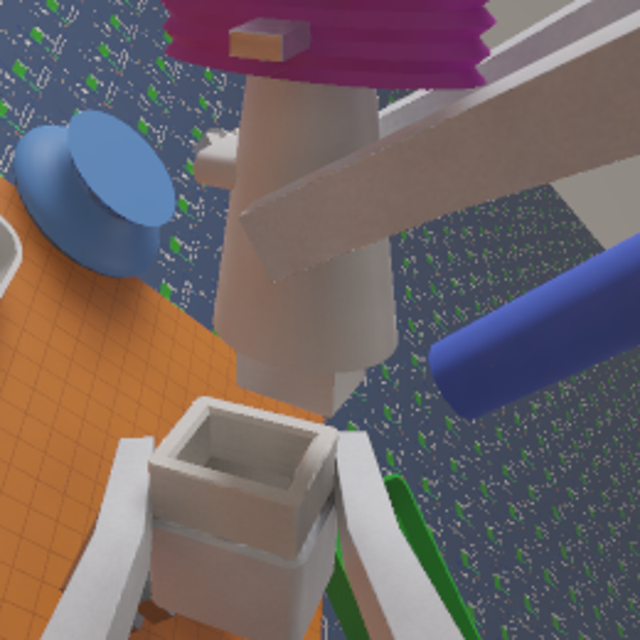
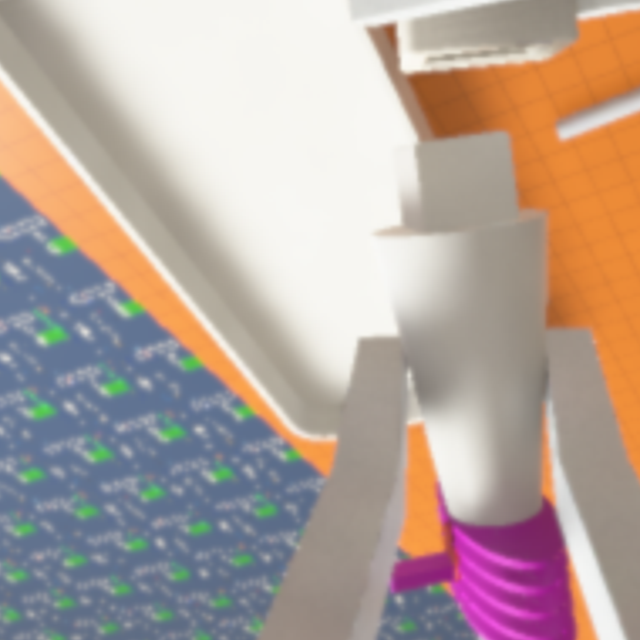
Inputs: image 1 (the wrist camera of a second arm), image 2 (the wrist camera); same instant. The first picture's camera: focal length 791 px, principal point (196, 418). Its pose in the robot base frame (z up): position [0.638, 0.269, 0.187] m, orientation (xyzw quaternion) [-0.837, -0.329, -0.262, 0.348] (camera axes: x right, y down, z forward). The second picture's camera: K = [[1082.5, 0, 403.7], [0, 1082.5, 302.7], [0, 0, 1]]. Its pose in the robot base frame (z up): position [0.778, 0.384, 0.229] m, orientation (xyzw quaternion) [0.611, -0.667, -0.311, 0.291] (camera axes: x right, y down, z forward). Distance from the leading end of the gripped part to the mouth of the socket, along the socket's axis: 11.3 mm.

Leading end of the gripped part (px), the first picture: (300, 384)
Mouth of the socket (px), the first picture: (244, 444)
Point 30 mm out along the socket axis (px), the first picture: (244, 298)
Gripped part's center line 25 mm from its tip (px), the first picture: (304, 256)
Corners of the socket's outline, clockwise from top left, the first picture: (209, 409), (313, 434), (284, 485), (173, 455)
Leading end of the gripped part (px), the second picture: (446, 139)
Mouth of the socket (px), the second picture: (483, 57)
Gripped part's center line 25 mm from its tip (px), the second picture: (469, 313)
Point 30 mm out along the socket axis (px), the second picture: (499, 261)
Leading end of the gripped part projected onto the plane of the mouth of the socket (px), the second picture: (439, 57)
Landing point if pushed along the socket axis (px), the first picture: (298, 434)
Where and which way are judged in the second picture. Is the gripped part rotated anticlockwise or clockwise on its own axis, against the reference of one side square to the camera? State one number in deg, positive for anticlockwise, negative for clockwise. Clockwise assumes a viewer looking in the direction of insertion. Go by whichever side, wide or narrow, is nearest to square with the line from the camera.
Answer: -12
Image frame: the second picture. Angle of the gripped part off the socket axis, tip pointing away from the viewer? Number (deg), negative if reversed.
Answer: 0
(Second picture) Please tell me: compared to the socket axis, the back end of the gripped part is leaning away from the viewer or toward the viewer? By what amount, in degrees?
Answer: 0°
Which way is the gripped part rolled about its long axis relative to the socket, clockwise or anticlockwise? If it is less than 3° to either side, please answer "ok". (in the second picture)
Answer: Clockwise
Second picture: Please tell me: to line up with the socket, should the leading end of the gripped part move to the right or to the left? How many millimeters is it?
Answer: Right, 6.1 mm
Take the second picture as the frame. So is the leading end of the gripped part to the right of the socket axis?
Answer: No
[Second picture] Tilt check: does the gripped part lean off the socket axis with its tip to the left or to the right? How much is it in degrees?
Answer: Left, 3°
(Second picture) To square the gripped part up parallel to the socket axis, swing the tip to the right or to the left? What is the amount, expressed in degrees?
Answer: Right, 3°
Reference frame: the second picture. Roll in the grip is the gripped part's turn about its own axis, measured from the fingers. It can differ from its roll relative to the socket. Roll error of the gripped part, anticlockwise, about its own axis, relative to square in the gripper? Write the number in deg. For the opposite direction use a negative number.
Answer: -13
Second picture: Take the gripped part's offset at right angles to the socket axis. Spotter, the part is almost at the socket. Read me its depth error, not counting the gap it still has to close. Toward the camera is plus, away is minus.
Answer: +8.5 mm
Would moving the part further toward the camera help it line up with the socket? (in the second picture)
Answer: No
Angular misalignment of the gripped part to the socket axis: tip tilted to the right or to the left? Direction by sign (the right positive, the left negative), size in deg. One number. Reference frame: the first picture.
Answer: +1
